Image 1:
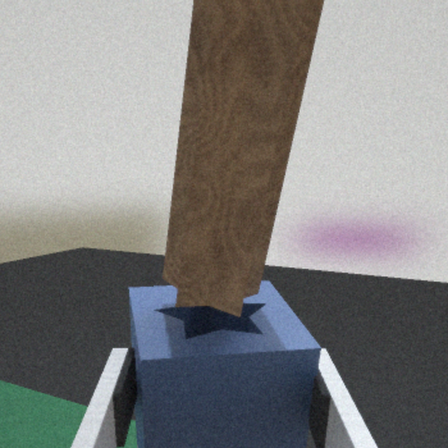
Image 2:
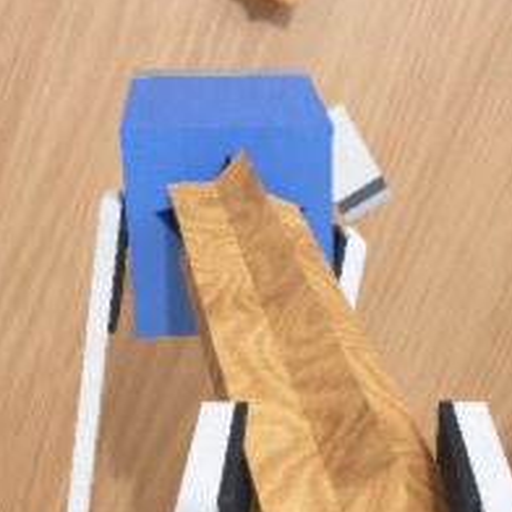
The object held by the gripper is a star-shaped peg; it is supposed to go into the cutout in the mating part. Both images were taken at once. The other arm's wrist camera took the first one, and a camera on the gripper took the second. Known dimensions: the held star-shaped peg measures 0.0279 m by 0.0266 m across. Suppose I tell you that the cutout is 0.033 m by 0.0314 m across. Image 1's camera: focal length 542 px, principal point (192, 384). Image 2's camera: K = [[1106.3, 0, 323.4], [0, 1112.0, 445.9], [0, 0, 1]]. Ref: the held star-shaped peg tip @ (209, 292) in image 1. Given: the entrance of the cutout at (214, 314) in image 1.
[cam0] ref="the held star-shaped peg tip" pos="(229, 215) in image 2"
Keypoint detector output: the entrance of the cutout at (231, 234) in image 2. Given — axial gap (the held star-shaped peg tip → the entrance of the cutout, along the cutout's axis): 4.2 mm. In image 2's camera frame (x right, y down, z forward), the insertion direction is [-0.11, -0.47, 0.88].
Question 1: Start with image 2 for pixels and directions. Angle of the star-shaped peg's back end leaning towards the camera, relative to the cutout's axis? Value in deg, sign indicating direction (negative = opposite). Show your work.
If it were straight, the star-shaped peg would be seen about 17° from end-on
It's seen about 22° from end-on
Its back end leans 22 - 17 = 5° farther from the camera, so its tip points closer to the camera
=> -5
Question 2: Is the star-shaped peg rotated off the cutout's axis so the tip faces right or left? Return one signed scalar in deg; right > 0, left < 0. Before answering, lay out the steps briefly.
Tip at (229, 215)
50 mm back along its center line: (270, 319)
If it were straight, that would be at (238, 299)
The difference has a component of 30.1 px right
At about 5.77 px/mm, that's 30.1 / 5.77 = 5.2 mm
Its back end leans asin(5.2 / 50) = 6° that way, so its tip points left
=> -6
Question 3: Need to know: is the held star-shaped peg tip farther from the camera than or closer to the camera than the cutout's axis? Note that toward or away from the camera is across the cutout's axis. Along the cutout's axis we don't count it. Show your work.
Image 2: tip at (229, 215), cutout at (231, 234)
Image 1: tip at (209, 292), cutout at (214, 314)
Let g be the gap along the axis, d the offset away from image 2's camera, and s the offset to the right in image 2
s ≈ 0.0 mm
In image 2 it looks -4.1 mm out along the axis: 0.3 g + 0.95 d = -4.1
In image 1 it looks 6.0 mm out along the axis: 0.91 g - 0.39 d + 0.11 s = 6.0
Solving: g = 4.2 mm, d = -5.6 mm
=> closer
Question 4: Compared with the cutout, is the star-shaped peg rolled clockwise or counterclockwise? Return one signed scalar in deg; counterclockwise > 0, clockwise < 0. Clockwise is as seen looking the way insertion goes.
-13
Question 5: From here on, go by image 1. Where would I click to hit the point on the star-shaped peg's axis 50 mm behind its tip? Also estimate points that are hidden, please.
(243, 94)
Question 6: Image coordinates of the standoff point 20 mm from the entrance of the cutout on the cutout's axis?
(217, 242)
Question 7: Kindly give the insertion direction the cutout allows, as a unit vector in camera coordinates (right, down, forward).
[-0.01, 0.85, 0.52]
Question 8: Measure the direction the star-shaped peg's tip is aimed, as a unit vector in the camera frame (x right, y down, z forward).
[-0.13, 0.81, 0.57]
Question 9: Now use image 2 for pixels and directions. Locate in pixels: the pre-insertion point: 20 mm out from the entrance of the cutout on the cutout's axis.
(234, 265)
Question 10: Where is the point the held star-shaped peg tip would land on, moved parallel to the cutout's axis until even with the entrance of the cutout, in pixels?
(228, 209)
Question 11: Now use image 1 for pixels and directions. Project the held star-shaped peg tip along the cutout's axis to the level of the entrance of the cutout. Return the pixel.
(209, 306)
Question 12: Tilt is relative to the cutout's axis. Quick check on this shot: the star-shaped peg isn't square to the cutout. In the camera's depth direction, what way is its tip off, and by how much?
Away from the camera, 3°
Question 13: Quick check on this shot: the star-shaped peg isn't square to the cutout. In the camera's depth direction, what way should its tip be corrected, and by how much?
Toward the camera, 3°
